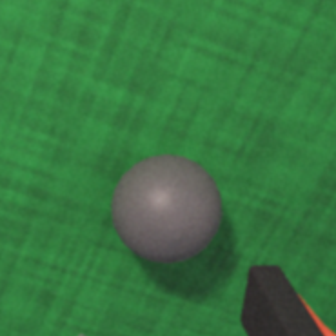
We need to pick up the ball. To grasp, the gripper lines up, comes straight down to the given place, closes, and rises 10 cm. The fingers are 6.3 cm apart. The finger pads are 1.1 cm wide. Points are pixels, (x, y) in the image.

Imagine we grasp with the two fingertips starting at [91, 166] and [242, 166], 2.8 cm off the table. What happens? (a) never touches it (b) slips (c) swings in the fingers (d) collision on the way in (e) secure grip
b
